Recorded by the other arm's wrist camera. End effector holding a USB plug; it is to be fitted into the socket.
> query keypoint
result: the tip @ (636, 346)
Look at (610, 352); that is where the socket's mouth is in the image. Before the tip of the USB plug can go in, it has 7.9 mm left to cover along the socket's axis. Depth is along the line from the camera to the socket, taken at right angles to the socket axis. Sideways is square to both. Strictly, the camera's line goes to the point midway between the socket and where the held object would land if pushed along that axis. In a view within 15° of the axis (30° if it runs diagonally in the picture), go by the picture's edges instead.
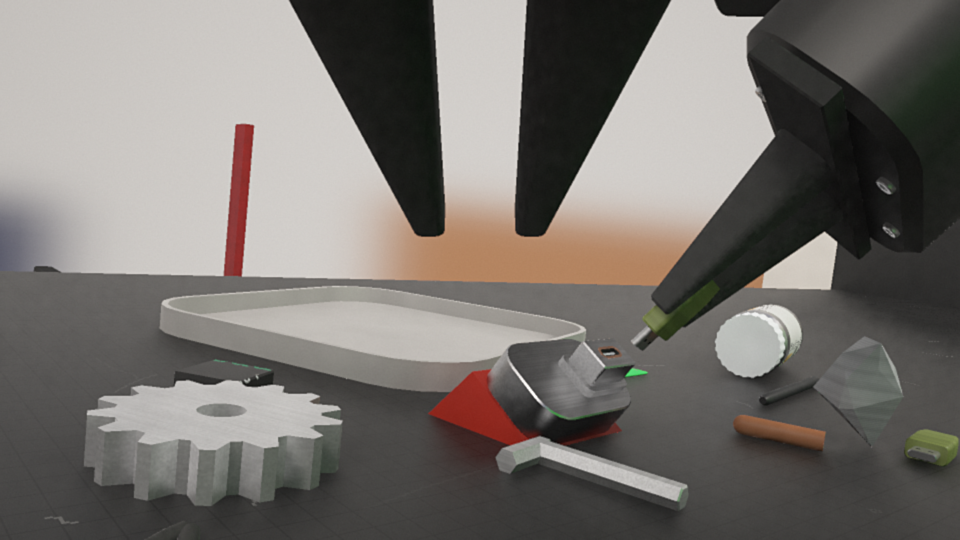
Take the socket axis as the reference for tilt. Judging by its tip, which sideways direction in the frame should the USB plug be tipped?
Right
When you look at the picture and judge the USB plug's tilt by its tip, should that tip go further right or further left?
The tip should go further right.
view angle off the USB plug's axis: 85°
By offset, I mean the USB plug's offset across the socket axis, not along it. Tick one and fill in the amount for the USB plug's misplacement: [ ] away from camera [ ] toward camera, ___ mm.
Toward camera, 2 mm
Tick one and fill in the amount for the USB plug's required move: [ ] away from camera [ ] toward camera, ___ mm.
Away from camera, 2 mm
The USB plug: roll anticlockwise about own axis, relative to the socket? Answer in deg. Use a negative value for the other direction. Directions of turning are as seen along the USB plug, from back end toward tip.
-1
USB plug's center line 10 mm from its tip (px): (661, 323)
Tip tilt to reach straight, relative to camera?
19° away from the camera.
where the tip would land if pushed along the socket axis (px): (621, 364)
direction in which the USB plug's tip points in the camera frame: [-0.70, 0.70, 0.16]
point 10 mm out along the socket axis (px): (628, 328)
